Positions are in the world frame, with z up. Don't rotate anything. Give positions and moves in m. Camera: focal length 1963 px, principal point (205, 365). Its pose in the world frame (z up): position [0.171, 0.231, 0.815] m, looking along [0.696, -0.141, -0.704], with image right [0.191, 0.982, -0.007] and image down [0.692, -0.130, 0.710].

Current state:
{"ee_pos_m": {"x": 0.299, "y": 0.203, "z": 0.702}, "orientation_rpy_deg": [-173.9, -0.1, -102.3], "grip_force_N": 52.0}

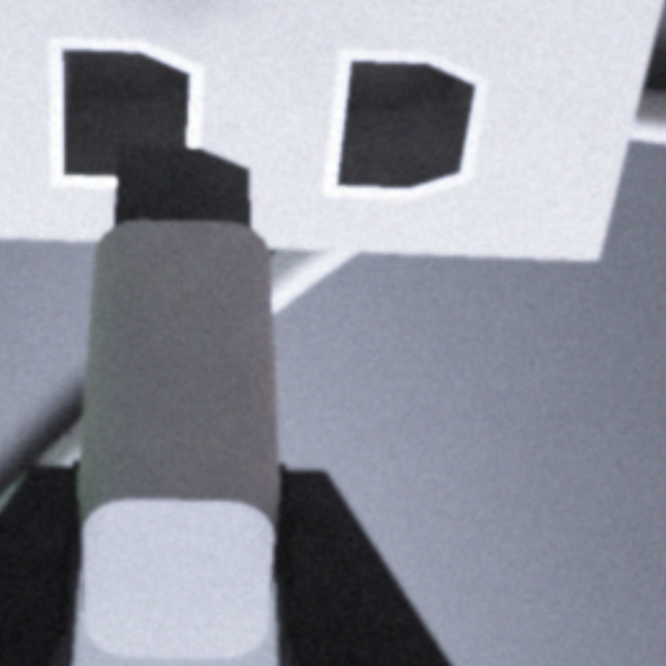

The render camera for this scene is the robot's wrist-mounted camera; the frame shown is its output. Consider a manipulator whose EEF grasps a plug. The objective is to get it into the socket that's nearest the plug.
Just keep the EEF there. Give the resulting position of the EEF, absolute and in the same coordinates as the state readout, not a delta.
{"x": 0.299, "y": 0.203, "z": 0.702}

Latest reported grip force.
52.0 N
